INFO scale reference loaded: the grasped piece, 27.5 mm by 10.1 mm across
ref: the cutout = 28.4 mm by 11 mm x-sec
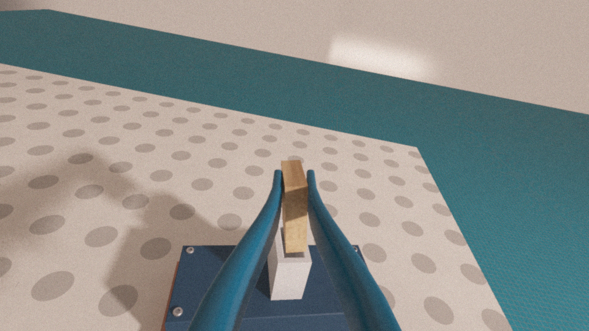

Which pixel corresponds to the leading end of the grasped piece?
(293,234)

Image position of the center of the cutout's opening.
(290,237)

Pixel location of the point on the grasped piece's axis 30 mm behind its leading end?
(293,184)

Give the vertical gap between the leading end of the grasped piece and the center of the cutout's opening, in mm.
13.7 mm

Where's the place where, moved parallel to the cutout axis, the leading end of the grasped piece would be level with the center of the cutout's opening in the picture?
(289,251)

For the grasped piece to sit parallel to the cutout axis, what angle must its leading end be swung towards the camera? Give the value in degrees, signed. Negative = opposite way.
-5

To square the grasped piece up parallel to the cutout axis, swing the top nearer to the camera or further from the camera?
Nearer

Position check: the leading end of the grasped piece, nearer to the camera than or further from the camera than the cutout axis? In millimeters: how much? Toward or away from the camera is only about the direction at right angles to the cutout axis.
Nearer, 10.6 mm

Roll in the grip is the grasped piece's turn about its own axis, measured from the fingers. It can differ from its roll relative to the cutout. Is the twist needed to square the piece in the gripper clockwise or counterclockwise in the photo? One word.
clockwise

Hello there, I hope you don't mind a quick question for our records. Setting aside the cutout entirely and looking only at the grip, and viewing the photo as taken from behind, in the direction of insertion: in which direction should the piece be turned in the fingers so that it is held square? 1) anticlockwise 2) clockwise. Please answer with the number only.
2

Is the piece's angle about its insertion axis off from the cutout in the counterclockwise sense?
No.

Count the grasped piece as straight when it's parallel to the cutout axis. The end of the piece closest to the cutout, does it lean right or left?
It leans right.

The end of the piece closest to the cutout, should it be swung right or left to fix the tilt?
It should be swung left.

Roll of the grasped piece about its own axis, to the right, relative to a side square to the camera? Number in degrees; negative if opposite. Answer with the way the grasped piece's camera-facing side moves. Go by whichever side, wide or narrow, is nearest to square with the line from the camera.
6
